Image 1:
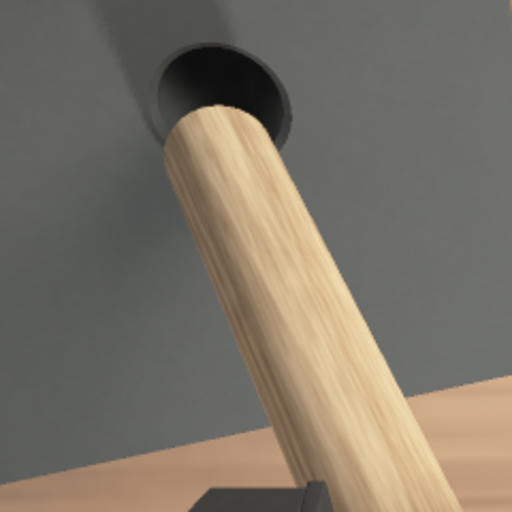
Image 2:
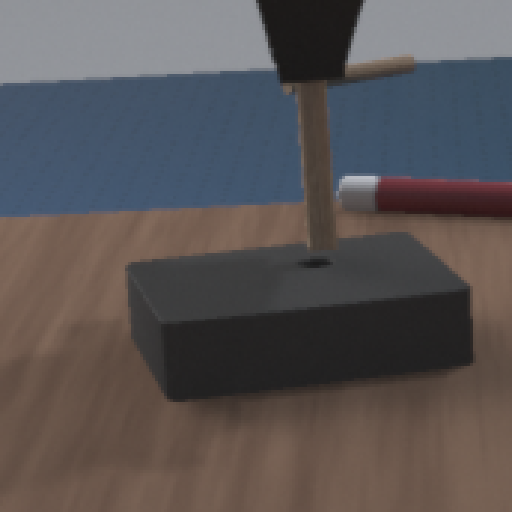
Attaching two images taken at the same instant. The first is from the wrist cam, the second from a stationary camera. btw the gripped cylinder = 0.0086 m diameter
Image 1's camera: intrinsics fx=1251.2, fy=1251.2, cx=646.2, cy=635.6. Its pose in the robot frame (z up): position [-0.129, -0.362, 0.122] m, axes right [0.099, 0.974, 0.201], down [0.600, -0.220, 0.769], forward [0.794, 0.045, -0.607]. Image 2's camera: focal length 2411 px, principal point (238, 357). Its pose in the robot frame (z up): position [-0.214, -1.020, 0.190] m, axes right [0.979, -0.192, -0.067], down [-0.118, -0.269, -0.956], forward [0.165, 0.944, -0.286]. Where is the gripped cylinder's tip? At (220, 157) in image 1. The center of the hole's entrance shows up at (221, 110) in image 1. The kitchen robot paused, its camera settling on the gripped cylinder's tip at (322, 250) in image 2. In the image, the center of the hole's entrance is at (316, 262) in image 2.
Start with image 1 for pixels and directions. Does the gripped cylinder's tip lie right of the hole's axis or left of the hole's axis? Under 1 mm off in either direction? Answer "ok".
ok

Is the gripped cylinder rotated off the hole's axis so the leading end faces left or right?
Left

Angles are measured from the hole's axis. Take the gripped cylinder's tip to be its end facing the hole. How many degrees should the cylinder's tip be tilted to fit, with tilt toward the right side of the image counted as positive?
13°
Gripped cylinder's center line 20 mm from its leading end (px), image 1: (286, 301)
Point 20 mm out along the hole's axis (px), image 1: (219, 256)
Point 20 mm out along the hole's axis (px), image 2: (311, 192)
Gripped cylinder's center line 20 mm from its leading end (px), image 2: (317, 178)
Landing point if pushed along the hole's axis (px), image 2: (323, 262)
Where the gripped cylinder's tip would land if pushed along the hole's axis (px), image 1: (220, 134)
